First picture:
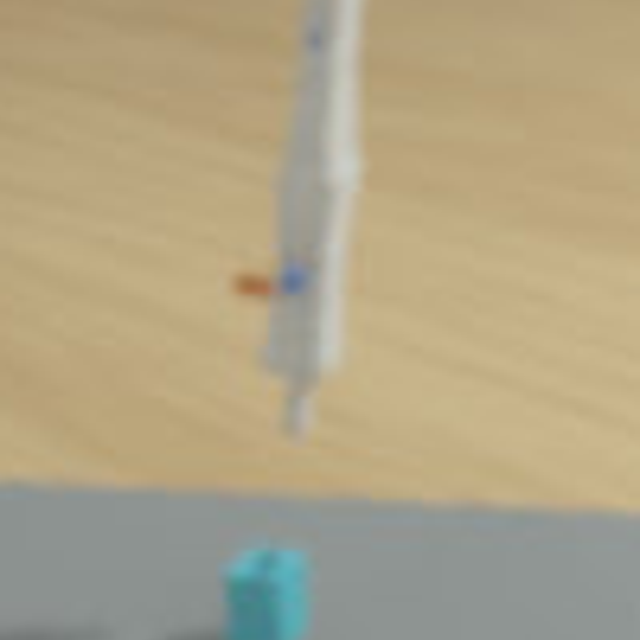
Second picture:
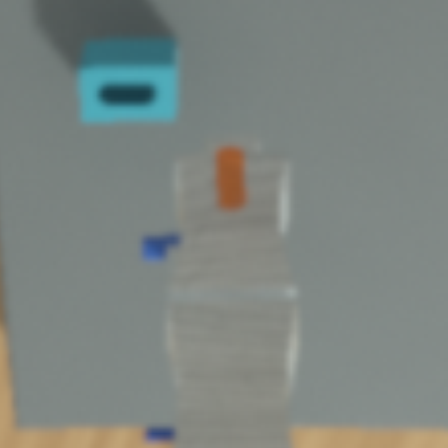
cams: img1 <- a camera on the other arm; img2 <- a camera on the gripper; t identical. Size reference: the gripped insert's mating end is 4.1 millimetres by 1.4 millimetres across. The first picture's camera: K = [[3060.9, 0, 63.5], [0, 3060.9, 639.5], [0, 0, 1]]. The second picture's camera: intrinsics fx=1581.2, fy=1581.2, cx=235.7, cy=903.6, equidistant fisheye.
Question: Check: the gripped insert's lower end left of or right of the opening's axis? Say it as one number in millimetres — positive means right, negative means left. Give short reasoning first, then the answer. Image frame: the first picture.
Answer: Tip at (296, 432), opening at (265, 562)
Gap along the axis ≈ 9.0 mm
Pushed straight in, it lands at (300, 534)
Its miss has a component of 36.3 px right
Scale that way ≈ 11.88 px/mm
Offset = 36.3 / 11.88 = 3.1 mm
=> 3.1
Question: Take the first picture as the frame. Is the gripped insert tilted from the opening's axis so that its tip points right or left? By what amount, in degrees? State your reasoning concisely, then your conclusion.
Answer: Tip at (296, 432)
30 mm back along its center line: (325, 78)
If it were straight, that would be at (282, 76)
The difference has a component of 43.5 px right
At about 12.37 px/mm, that's 43.5 / 12.37 = 3.5 mm
Its rear end leans asin(3.5 / 30) = 7° that way, so its tip points left
=> left, 7 deg
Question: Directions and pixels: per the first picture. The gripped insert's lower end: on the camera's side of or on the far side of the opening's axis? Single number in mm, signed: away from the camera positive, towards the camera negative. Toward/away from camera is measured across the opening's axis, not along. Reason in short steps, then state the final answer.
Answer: The first picture: tip at (296, 432), opening at (265, 562)
The second picture: tip at (231, 142), opening at (127, 94)
Let g be the gap along the axis, d the offset away from the first picture's camera, and s the offset to the right in the first picture
s ≈ 3.1 mm
In the first picture it looks 10.9 mm out along the axis: 0.95 g + 0.31 d = 10.9
In the second picture it looks 8.0 mm across the axis (right is positive): 0.88 d + 0.48 s = 8.0
Solving: g = 9.1 mm, d = 7.4 mm
=> 7.4
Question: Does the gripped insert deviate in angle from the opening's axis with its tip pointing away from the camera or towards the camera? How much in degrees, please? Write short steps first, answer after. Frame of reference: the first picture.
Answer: If it were straight, the gripped insert would be seen about 74° from end-on
It's seen about 73° from end-on
Its rear end leans 74 - 73 = 1° towards the camera, so its tip points away from the camera
=> away, 1 deg
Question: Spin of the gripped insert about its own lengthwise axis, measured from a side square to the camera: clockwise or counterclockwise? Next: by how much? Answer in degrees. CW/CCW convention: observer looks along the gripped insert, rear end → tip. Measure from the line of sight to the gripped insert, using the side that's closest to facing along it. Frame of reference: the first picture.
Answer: Hard to tell from this view: somewhere between 25 deg clockwise and 37 deg counterclockwise. I'd look again from closer, or from another side.
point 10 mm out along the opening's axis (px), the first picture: (260, 447)
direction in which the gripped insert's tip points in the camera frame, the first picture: [-0.05, 0.93, 0.37]
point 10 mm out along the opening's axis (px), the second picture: (119, 142)
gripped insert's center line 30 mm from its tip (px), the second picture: (232, 392)
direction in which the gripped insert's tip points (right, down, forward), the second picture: [0.00, -0.84, 0.54]
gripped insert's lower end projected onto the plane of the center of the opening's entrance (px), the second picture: (231, 99)
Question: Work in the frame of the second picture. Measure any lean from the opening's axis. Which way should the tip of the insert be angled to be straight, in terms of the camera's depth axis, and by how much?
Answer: Away from the camera, 7°
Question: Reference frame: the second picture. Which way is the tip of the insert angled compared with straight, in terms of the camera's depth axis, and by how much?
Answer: Toward the camera, 7°
